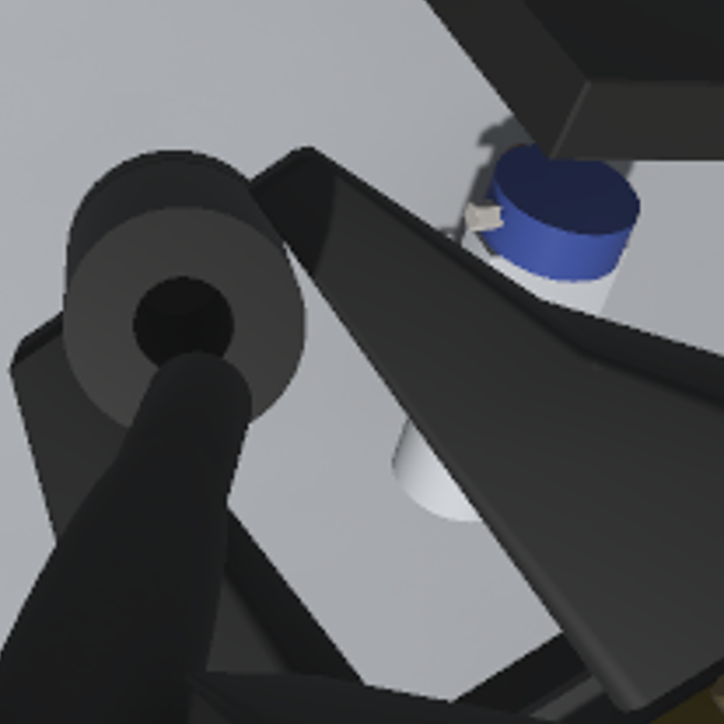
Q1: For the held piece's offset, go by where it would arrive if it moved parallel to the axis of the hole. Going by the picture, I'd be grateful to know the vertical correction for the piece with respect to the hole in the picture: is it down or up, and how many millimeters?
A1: Down, 2 mm

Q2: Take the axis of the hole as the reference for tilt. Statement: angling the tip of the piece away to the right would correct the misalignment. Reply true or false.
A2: false
